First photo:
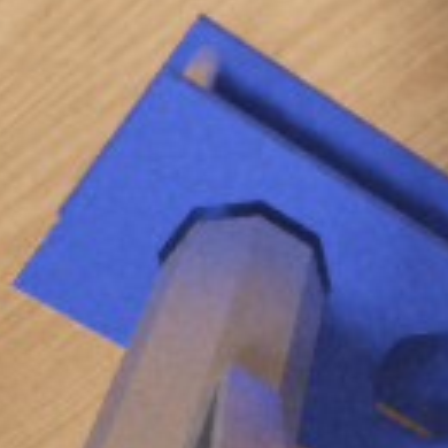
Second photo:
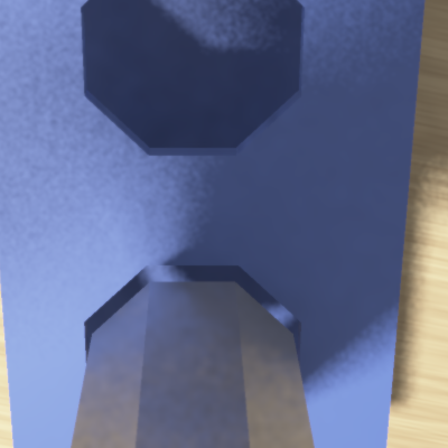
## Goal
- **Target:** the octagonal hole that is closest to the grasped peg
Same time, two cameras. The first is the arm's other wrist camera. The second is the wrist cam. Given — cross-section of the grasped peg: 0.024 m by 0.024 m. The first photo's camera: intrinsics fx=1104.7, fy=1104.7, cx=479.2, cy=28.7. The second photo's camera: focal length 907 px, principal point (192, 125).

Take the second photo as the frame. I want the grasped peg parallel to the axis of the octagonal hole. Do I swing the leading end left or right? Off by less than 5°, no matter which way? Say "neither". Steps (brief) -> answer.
Leading end at (192, 364)
10 mm back along its center line: (192, 416)
If it were straight, that would be at (192, 416)
The difference has a component of 0.6 px right
At about 8.93 px/mm, that's 0.6 / 8.93 = 0.1 mm
Its tail end leans asin(0.1 / 10) = 1° that way, so its leading end points left
Answer: neither
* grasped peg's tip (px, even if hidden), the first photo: (245, 278)
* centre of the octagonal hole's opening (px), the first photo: (245, 273)
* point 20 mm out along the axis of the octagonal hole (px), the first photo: (219, 357)
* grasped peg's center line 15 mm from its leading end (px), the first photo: (225, 340)
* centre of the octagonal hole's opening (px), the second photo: (192, 360)
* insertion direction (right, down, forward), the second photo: [0.01, -0.33, 0.94]
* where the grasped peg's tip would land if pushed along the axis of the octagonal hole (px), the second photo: (192, 359)
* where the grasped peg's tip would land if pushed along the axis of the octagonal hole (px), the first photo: (246, 274)
